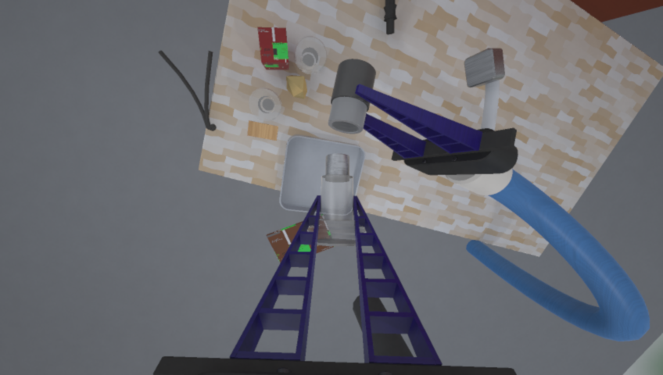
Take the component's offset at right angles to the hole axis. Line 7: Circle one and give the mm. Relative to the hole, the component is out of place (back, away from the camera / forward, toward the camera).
Back, away from the camera, 6.1 mm

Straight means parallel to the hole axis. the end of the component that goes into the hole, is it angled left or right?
left
